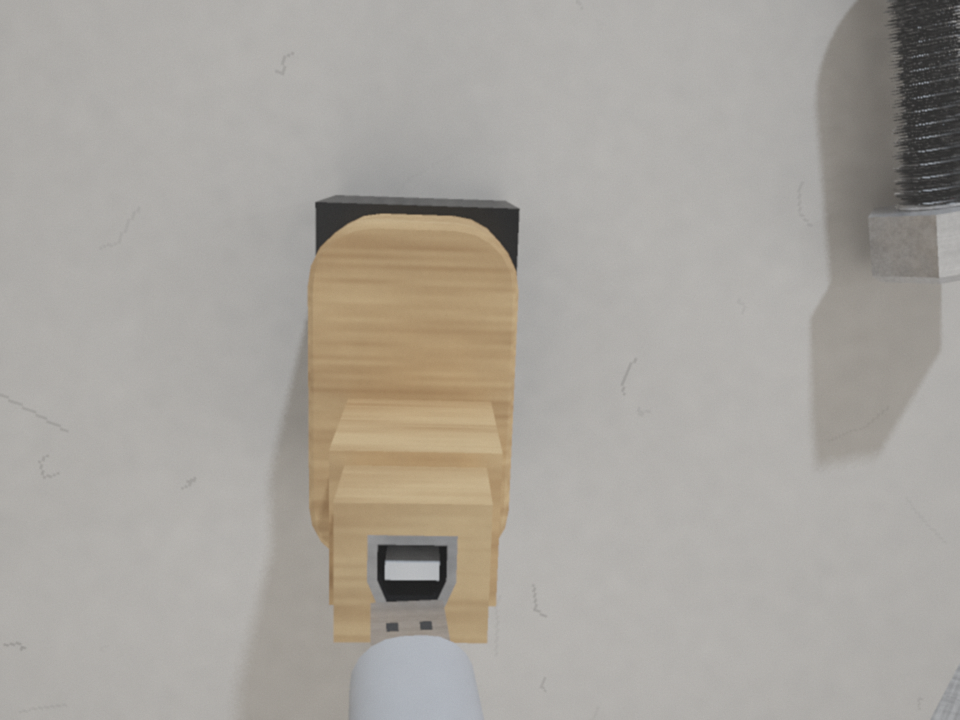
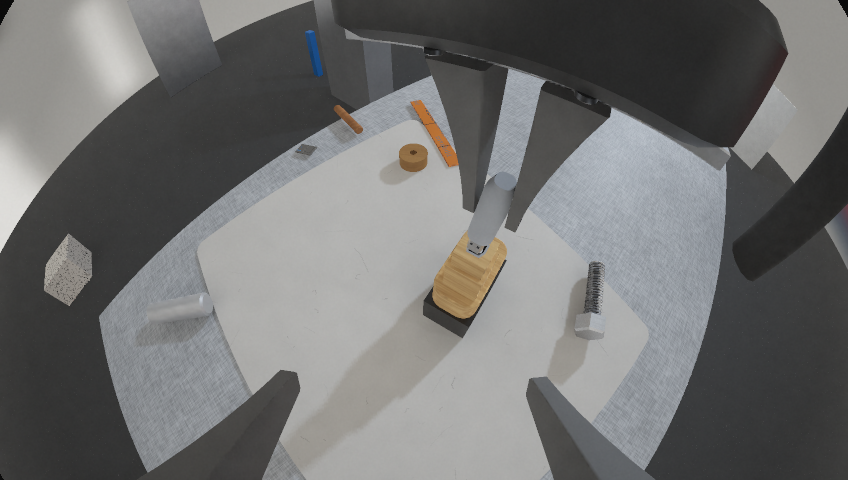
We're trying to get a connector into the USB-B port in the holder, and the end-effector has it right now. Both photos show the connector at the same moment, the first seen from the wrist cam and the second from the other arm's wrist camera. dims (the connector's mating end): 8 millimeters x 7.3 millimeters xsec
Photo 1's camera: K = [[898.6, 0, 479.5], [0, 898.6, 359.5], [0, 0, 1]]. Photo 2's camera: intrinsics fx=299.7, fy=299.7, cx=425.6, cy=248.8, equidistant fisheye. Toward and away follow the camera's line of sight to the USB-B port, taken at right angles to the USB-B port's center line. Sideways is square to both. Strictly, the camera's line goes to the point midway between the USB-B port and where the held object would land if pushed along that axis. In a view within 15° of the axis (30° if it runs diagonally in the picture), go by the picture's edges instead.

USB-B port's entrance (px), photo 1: [411, 574]
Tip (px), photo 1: [406, 630]
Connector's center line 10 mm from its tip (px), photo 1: [411, 681]
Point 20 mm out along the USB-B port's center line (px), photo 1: [406, 667]
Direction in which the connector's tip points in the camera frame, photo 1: [-0.13, -0.22, 0.97]
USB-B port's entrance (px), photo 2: [476, 247]
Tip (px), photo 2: [475, 245]
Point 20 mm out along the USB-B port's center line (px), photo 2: [484, 225]
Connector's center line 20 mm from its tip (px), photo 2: [485, 223]
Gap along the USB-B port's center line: 6.8 mm
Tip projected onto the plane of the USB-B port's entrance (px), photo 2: [473, 252]
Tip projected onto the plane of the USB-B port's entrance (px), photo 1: [408, 601]

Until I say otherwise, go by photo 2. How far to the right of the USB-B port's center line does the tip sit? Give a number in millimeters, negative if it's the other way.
-1.1

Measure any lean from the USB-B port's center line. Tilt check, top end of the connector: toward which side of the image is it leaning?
Right

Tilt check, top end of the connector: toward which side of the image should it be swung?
Left

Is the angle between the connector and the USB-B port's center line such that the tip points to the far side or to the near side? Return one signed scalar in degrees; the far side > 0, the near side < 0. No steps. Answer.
1

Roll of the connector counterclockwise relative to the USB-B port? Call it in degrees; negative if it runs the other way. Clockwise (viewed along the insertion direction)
1

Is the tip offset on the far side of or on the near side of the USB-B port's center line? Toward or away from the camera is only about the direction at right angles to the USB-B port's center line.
Near side

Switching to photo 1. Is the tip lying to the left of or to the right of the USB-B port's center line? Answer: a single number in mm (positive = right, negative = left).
-0.2

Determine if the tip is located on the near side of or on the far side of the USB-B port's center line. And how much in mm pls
3.4 mm to the far side

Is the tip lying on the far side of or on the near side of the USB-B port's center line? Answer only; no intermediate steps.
Far side
